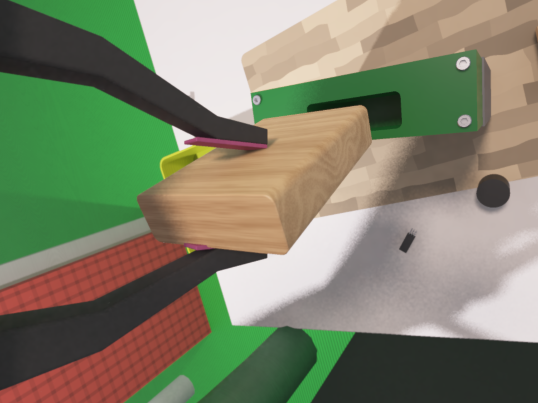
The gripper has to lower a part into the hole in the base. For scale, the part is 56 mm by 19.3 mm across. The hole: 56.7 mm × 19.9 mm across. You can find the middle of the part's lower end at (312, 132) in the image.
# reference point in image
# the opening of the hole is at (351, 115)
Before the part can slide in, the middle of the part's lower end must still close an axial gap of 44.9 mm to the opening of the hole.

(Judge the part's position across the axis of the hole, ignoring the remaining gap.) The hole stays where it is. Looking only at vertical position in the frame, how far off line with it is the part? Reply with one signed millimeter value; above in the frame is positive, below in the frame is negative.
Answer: -5.4 mm
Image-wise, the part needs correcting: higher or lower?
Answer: Higher
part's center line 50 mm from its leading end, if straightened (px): (250, 143)
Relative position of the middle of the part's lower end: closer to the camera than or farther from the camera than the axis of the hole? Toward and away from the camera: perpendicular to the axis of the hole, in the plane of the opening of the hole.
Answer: farther
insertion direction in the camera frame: [0.52, -0.23, 0.82]
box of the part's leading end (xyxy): [259, 104, 373, 154]
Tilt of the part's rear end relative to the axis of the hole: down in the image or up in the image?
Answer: down
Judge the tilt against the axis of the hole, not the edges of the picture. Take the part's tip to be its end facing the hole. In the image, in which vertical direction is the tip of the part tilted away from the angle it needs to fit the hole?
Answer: Up
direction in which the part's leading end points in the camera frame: [0.47, -0.47, 0.75]
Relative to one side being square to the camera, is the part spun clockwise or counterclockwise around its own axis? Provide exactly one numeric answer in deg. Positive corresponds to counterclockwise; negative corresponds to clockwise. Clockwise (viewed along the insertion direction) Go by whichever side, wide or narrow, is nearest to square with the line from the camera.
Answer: -30
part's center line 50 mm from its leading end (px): (258, 177)
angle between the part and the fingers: 33 degrees
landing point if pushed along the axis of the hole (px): (347, 125)
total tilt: 15 degrees
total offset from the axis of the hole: 6.2 mm
